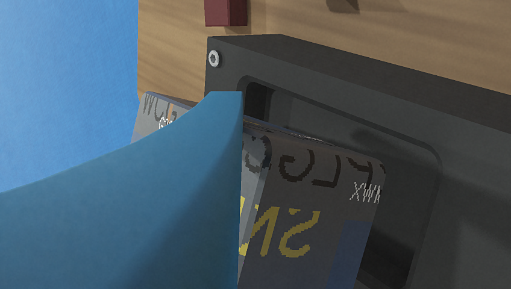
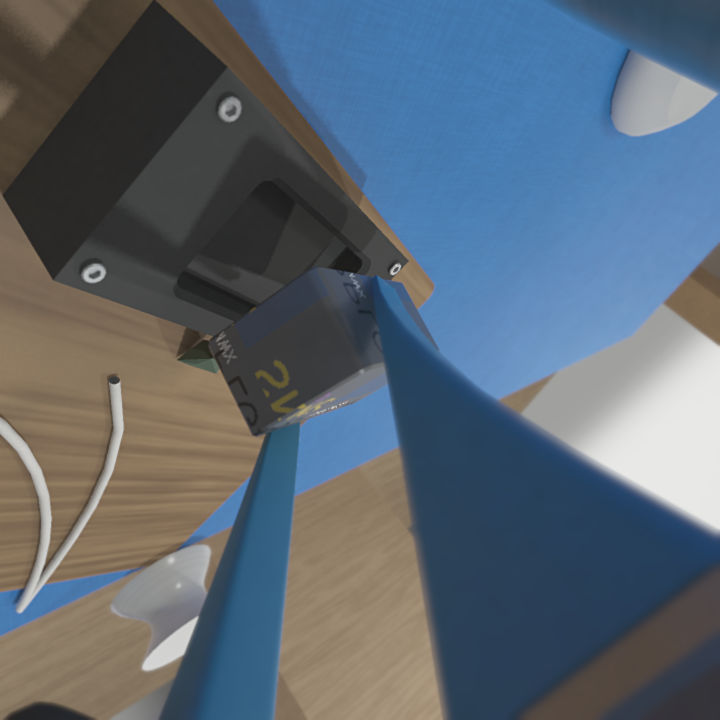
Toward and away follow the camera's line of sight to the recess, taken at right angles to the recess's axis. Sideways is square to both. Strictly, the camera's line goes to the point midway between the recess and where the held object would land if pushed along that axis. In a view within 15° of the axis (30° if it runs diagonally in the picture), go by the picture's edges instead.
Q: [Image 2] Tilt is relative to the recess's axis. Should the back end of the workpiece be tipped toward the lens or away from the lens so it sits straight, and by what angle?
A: Toward the lens, 16°
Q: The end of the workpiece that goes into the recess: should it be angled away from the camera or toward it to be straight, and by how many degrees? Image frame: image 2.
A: Away from the camera, 16°
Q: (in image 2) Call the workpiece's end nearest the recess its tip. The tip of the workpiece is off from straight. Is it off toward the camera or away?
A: toward
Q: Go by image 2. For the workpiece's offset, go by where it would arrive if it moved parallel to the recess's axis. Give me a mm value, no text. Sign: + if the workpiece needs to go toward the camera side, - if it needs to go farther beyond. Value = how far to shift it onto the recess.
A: -3
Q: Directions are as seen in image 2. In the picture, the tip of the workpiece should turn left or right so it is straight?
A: left
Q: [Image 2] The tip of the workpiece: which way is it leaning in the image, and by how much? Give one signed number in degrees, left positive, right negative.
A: -13°
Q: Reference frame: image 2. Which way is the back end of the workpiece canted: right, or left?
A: It's canted left.
